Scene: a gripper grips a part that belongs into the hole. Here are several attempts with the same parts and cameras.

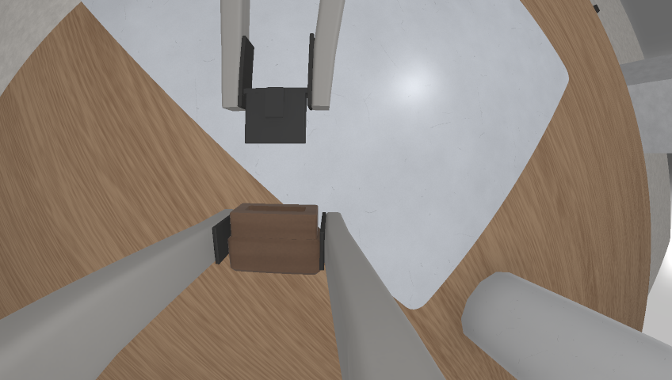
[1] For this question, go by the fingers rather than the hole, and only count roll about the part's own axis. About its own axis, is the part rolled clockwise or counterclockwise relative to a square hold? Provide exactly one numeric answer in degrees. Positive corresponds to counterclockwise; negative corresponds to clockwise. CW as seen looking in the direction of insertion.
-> 0

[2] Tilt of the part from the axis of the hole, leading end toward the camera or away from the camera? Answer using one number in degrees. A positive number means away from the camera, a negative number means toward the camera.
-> 0

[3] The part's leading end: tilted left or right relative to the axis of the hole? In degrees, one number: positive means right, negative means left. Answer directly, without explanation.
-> 0

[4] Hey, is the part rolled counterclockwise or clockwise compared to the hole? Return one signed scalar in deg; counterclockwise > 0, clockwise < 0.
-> 0

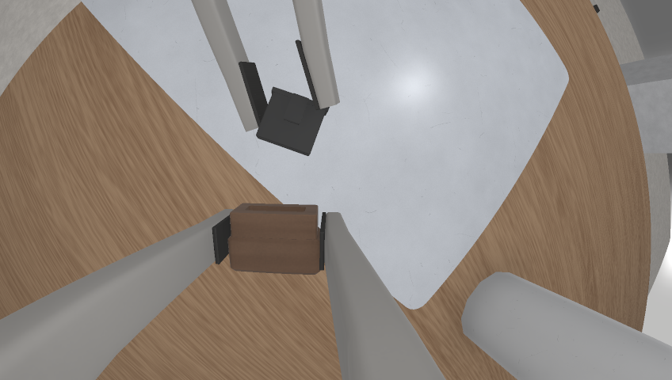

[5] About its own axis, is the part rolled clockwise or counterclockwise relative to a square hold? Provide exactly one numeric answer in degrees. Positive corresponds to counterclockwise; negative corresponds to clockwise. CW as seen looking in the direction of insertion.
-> 26

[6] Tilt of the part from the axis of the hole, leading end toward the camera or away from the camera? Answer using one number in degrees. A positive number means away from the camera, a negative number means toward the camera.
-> -8

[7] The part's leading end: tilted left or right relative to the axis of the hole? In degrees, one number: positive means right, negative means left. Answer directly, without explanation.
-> -20

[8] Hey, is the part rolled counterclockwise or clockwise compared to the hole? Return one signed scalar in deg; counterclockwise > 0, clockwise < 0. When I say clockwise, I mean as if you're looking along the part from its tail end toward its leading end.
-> 6

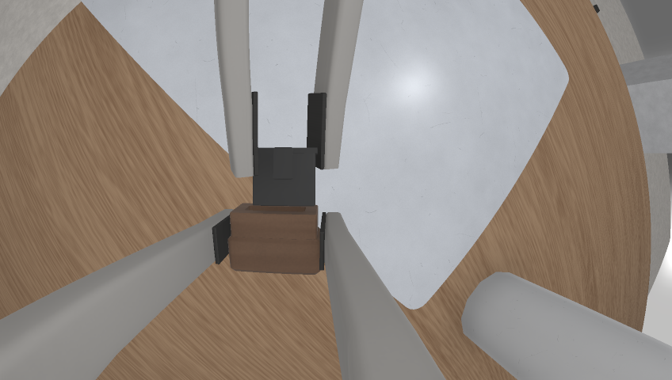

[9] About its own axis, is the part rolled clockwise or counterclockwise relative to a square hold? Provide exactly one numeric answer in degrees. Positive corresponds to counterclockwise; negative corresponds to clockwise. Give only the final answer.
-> -25

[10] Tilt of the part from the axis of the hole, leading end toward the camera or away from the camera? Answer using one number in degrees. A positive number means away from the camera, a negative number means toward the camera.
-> -9

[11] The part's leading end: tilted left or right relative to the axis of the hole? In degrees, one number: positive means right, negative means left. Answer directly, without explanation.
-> -1

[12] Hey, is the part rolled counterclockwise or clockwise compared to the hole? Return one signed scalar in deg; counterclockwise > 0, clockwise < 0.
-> 0

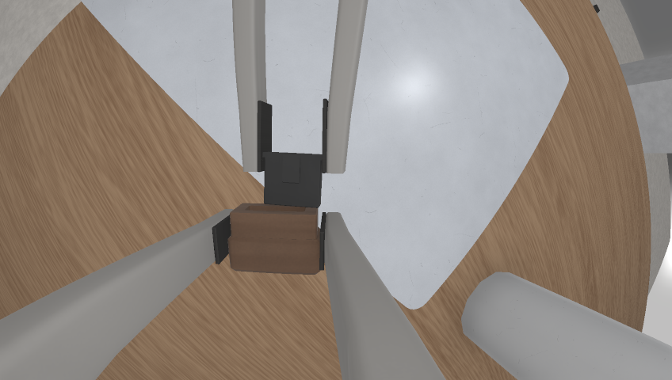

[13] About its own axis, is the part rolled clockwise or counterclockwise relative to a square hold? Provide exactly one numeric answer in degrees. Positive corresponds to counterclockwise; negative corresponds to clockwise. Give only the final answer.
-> 2

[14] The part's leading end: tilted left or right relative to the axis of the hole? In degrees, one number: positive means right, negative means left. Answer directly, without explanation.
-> -2

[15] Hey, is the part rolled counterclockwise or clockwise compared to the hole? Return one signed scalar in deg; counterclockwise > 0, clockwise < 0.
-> -6

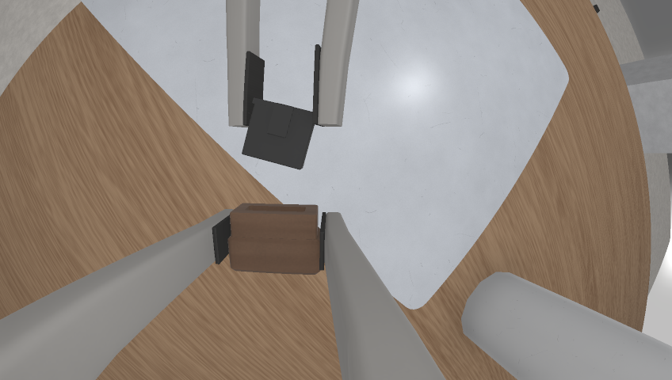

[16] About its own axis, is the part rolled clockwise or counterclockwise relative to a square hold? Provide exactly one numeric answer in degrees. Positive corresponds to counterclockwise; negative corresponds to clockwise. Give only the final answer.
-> 10

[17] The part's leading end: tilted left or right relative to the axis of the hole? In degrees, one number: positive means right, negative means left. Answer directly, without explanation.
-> -14

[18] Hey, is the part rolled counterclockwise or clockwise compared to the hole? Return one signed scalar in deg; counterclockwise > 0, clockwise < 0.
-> -2

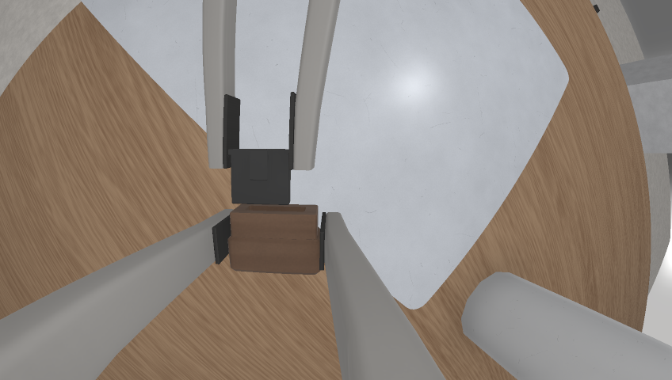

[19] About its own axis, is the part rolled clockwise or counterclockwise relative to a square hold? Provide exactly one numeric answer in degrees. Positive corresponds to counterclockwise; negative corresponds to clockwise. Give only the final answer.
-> 5

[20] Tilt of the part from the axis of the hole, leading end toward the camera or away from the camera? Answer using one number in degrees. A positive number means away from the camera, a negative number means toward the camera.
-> 0

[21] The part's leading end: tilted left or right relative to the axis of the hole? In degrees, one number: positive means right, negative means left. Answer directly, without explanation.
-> 0

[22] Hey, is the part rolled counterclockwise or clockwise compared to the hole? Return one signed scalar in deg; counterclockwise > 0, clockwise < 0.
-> 2

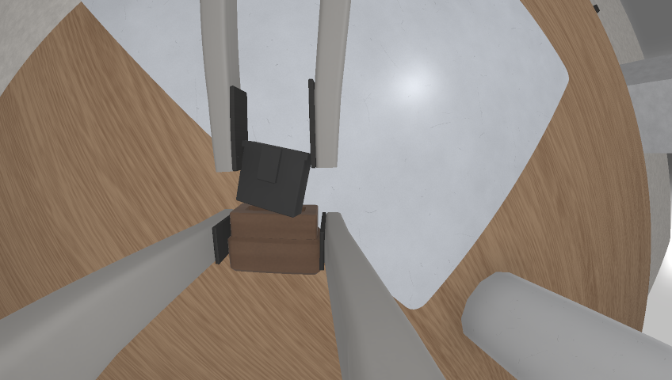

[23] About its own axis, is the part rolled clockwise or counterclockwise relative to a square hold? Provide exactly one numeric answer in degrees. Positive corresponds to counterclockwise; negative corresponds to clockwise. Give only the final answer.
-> -13

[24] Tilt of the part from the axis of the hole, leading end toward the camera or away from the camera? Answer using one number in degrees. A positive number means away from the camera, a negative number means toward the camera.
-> 2

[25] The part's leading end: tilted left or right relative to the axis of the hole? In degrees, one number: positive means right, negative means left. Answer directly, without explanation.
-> -10

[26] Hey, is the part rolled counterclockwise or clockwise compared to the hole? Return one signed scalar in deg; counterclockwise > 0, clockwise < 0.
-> -16

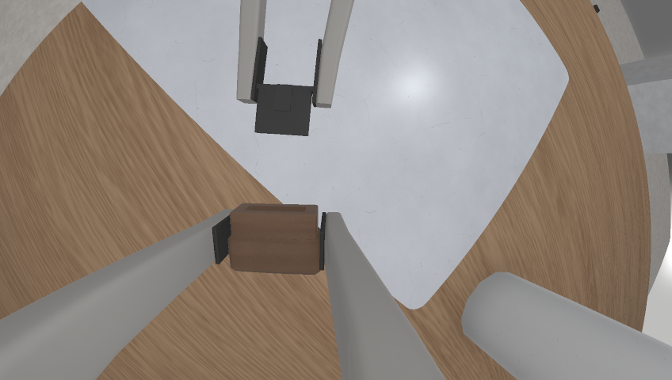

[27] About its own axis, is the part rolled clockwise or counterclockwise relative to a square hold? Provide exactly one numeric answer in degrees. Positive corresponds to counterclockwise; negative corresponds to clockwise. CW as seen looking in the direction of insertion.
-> 0

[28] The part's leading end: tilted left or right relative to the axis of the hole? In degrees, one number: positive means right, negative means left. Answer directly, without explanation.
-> -4

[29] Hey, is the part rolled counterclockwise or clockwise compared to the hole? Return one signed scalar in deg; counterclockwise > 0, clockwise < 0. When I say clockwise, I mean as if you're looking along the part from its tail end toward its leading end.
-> 0
